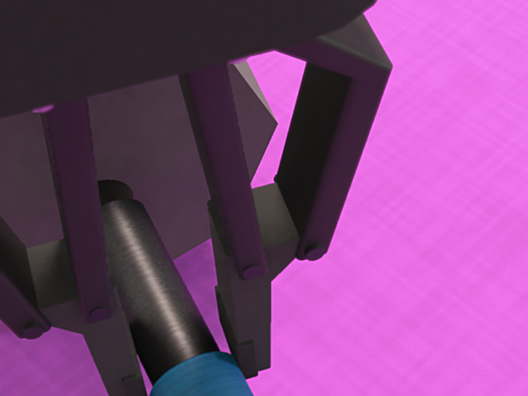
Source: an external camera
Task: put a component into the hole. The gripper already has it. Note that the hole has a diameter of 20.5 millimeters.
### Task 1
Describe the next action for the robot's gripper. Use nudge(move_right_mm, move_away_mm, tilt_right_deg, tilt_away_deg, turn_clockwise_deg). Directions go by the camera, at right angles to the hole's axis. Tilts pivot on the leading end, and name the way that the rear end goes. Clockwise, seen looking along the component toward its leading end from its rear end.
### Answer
nudge(-1.8, 5.0, -7, -6, 0)
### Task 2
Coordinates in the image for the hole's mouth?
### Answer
[99, 203]
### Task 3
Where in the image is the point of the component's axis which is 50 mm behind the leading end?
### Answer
[186, 367]
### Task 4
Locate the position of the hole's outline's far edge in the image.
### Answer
[106, 224]
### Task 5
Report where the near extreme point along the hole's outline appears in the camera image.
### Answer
[92, 182]
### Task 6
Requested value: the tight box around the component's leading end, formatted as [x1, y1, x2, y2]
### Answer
[79, 198, 145, 244]
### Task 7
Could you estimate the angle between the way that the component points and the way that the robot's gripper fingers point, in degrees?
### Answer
97°
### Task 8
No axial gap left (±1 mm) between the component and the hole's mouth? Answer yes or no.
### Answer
no
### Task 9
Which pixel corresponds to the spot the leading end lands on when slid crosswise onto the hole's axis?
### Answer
[109, 234]
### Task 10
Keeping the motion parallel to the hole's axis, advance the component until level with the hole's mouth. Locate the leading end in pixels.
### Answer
[102, 191]
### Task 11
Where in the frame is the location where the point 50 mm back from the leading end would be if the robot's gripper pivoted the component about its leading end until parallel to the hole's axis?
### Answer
[162, 367]
